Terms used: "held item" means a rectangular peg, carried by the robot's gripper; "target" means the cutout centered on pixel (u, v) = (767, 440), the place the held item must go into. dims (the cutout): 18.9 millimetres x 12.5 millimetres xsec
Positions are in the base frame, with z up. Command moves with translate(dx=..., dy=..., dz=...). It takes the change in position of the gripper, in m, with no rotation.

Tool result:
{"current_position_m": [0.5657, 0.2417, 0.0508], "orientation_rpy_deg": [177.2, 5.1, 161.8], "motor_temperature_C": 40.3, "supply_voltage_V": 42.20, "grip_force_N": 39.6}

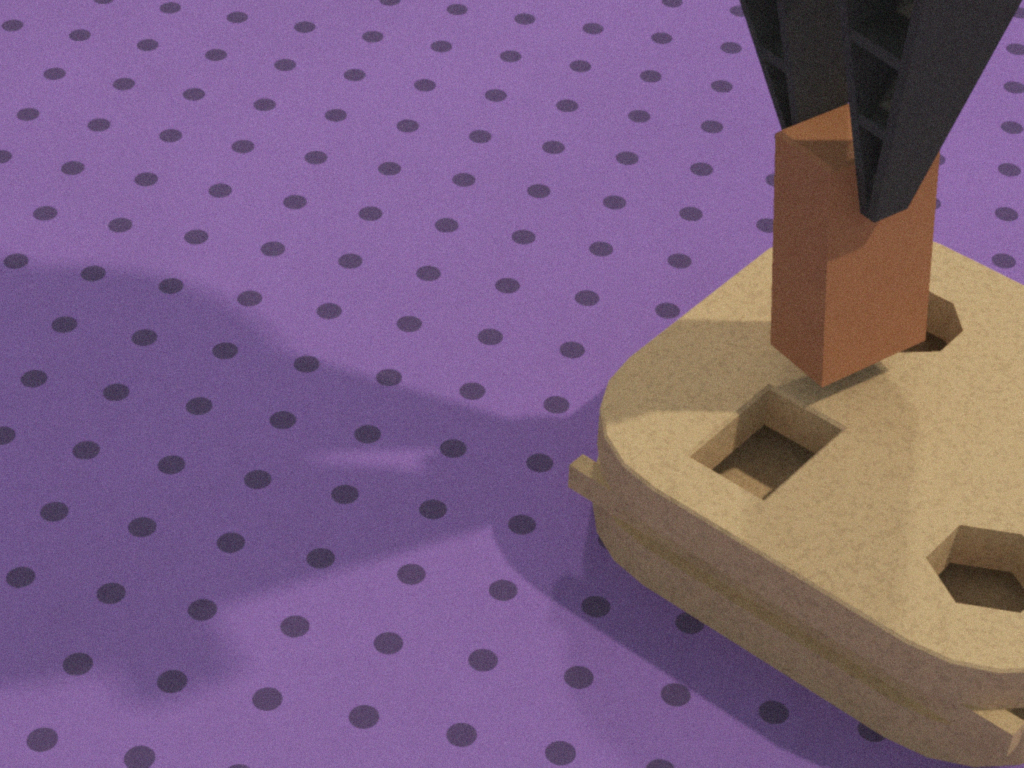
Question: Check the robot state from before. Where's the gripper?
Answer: [0.5657, 0.2417, 0.0508]

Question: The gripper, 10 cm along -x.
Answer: translate(dx=-0.1000, dy=0.0000, dz=0.0000)

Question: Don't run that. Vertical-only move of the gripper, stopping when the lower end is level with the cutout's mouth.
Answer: translate(dx=0.0000, dy=0.0000, dz=-0.0041)
